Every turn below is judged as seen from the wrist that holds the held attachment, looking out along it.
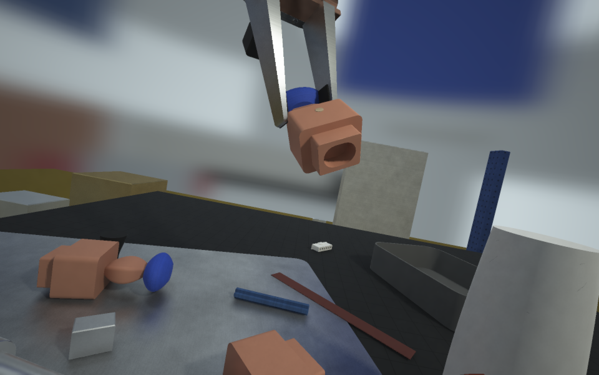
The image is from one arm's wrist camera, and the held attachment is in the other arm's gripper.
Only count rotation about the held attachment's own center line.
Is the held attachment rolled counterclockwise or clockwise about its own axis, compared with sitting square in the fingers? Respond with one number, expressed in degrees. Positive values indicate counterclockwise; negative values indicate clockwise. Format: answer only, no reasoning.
-29

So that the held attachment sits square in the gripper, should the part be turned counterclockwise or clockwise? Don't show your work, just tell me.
Counterclockwise
